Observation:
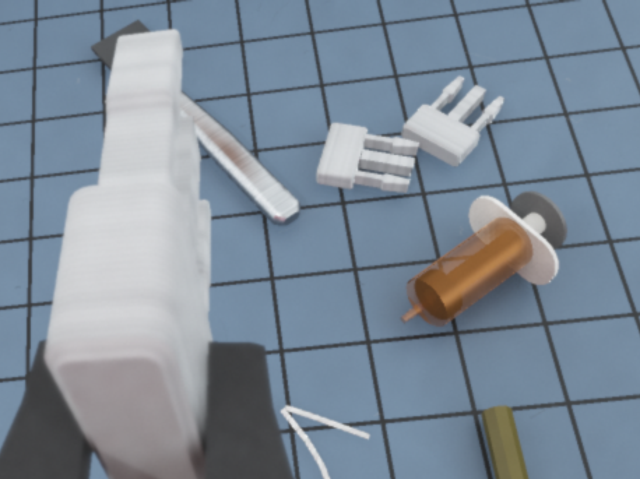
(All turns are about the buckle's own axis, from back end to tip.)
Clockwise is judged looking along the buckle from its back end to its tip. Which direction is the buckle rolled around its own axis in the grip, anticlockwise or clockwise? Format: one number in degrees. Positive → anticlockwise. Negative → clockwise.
9
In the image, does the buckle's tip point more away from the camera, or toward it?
Away
